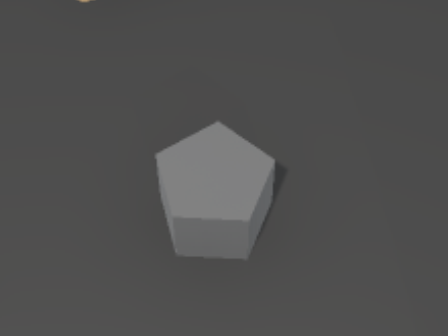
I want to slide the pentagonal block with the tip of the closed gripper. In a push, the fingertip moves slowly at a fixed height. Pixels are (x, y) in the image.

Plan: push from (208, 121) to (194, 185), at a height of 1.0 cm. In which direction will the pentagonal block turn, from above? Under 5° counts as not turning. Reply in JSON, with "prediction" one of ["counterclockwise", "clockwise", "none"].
{"prediction": "counterclockwise"}
